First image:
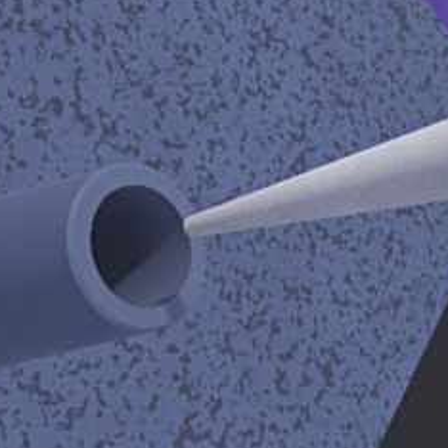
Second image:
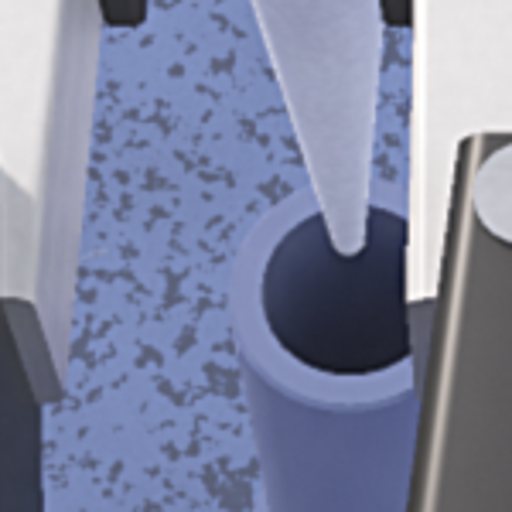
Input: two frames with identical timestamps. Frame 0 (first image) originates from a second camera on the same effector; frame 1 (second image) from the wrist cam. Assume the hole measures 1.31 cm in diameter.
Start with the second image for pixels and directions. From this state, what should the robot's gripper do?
It's lined up and straight, so push it straight in.
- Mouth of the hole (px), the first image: (142,246)
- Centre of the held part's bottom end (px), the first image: (192,226)
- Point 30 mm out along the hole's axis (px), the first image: (377,185)
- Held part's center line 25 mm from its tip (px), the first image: (389,175)
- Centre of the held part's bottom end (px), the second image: (348,240)
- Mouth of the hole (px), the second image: (353,288)
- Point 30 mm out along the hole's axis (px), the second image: (329,91)
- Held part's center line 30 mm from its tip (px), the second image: (324,31)
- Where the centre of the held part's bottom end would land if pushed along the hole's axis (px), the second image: (352,278)
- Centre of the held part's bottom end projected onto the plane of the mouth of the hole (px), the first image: (144,239)
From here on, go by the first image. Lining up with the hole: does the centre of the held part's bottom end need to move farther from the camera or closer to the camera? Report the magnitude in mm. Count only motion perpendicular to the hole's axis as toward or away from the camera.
0 mm
